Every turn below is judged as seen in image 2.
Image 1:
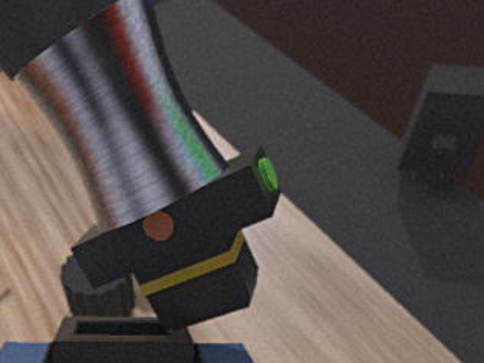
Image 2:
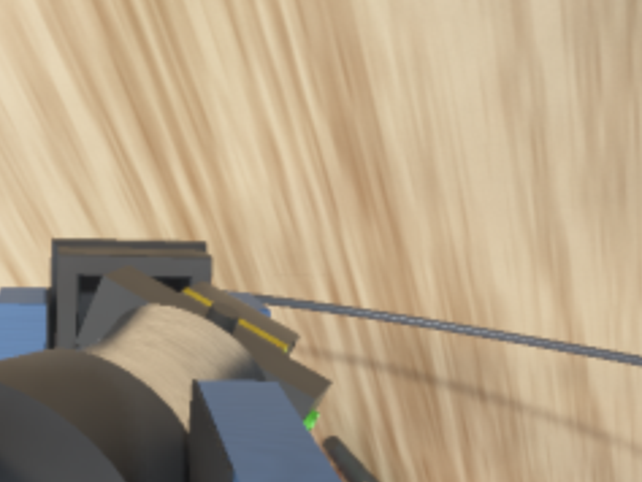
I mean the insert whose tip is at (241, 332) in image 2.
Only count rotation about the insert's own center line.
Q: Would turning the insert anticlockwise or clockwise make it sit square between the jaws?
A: Anticlockwise
